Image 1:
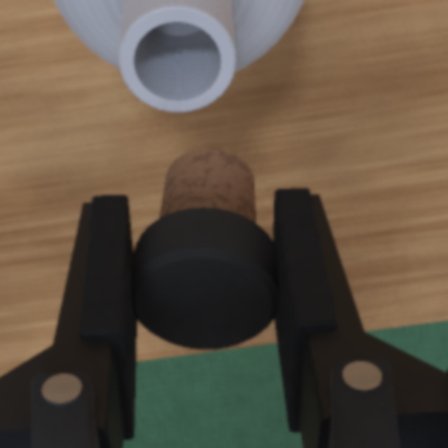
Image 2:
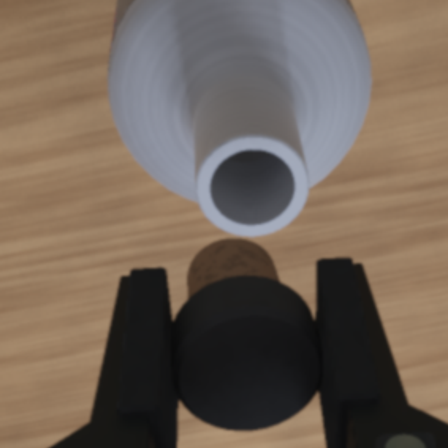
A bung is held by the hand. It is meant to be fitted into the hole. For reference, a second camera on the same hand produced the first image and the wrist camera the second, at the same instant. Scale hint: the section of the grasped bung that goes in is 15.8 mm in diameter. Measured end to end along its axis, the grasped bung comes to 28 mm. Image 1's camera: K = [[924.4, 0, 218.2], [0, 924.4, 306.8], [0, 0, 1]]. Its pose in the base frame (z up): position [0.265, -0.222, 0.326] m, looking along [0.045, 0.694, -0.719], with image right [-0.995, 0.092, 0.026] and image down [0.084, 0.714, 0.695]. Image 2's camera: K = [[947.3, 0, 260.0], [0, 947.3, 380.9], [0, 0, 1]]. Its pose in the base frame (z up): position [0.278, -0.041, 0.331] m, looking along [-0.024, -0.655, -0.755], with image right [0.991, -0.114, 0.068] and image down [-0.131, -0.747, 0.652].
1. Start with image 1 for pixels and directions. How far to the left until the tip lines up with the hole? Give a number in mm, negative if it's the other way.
6
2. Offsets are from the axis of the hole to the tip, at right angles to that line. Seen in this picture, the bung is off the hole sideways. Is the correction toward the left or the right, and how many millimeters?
Toward the left, 6 mm
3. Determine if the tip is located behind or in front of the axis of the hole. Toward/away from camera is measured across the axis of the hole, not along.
Behind
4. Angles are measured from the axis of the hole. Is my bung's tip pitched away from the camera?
No.
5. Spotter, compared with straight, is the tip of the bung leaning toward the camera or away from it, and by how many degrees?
Toward the camera, 4°
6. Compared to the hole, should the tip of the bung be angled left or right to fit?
Left.
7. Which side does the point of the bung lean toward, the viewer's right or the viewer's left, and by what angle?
The viewer's right, 3°
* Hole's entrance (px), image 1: [177, 62]
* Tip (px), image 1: [209, 183]
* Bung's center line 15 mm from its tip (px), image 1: [206, 246]
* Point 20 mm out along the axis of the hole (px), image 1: [176, 120]
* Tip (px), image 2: [231, 277]
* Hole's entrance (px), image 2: [252, 188]
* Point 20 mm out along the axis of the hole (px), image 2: [259, 243]
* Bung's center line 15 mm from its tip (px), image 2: [241, 327]
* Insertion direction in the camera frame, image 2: [-0.07, -0.65, 0.76]
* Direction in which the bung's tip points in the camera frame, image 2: [-0.12, -0.59, 0.80]
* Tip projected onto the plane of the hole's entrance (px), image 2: [223, 175]
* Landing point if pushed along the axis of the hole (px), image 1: [206, 76]
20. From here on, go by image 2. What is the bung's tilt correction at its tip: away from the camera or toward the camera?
The tip needs 4° toward the camera.
